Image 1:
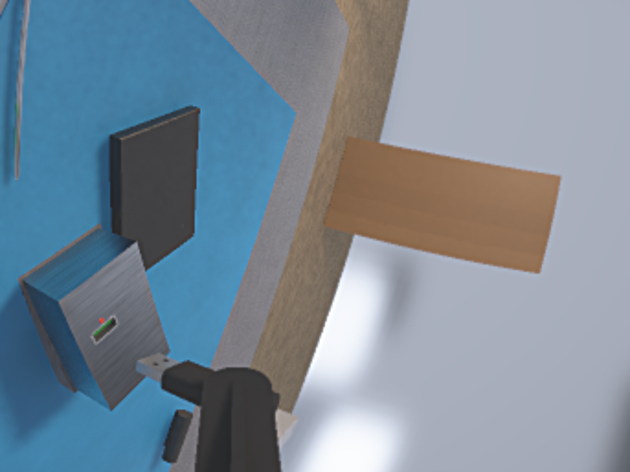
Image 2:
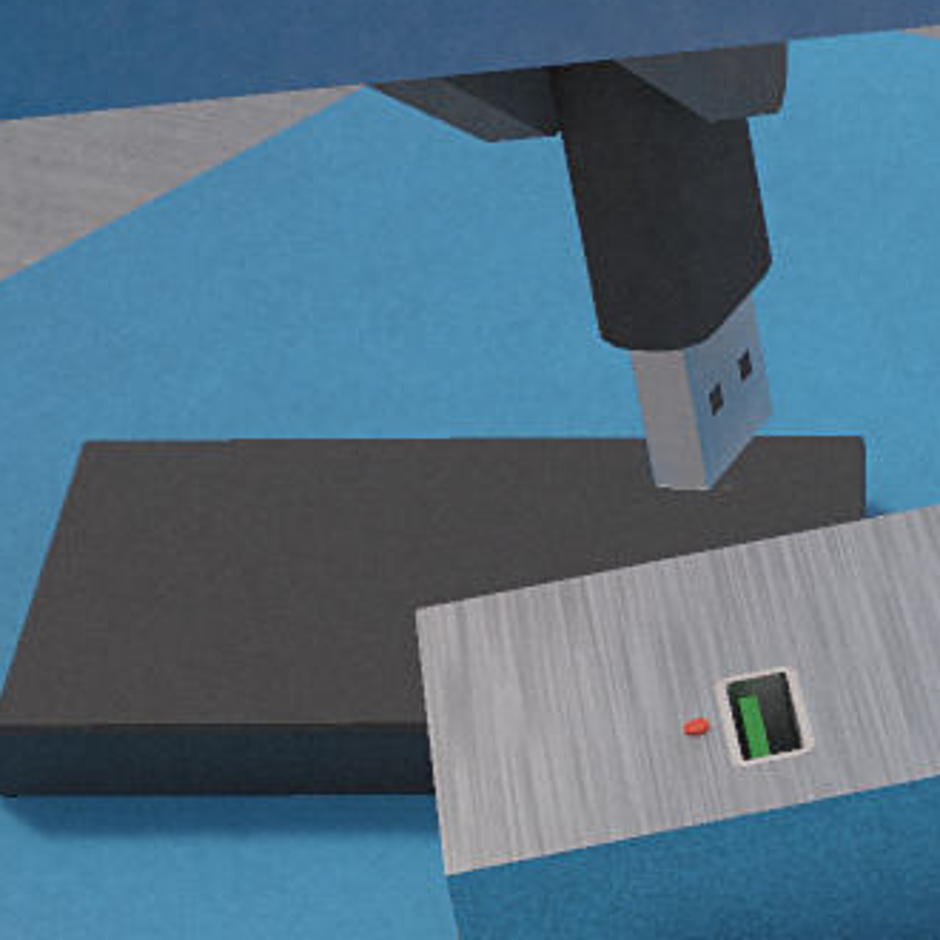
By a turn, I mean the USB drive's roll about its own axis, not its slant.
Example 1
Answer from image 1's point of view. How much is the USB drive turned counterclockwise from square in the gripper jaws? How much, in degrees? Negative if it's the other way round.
-16.5
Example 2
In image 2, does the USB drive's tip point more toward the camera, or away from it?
away
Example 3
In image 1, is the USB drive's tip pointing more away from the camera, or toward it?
away
